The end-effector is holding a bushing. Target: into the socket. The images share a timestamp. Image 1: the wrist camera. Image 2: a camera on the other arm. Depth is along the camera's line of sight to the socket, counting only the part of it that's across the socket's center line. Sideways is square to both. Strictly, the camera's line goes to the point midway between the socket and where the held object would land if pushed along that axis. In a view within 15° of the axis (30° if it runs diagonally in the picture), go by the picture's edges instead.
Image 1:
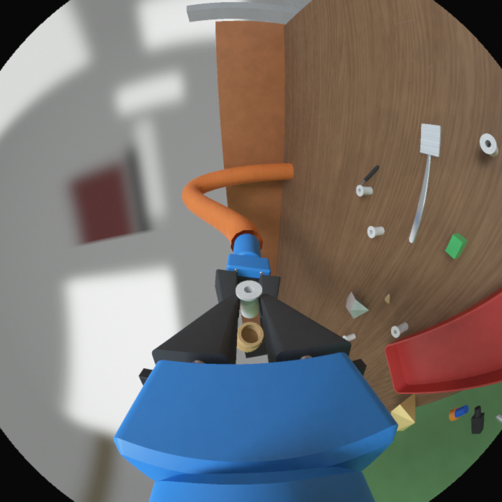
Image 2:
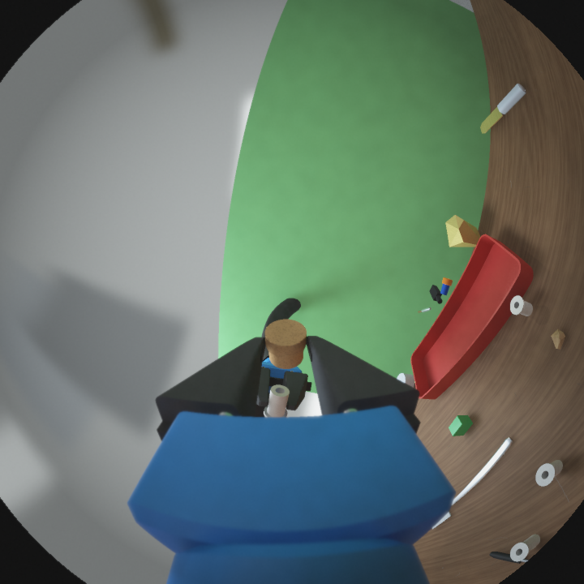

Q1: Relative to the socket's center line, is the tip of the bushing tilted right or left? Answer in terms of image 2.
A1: Right
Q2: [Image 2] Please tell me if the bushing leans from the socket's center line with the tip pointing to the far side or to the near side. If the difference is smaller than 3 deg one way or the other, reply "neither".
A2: Far side
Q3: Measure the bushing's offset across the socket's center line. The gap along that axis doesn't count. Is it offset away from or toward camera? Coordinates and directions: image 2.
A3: Toward
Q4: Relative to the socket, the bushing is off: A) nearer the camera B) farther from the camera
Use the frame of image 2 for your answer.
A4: A
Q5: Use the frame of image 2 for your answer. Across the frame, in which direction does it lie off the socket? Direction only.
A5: left
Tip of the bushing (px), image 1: (249, 311)
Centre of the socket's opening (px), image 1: (250, 333)
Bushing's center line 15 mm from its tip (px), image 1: (249, 299)
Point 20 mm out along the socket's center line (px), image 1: (254, 327)
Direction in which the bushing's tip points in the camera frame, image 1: [0.02, 0.84, 0.54]
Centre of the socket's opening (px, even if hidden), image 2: (286, 356)
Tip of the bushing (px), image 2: (280, 390)
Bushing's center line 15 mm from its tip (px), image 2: (277, 404)
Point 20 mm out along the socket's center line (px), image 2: (286, 373)
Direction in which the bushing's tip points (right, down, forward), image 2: [0.17, -0.96, -0.22]
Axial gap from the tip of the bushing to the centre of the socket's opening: 25.8 mm
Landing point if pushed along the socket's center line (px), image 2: (278, 369)
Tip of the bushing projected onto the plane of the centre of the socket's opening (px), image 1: (245, 321)
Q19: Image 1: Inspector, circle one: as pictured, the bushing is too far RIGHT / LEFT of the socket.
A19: Left
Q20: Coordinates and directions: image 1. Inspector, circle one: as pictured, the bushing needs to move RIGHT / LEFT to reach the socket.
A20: Right
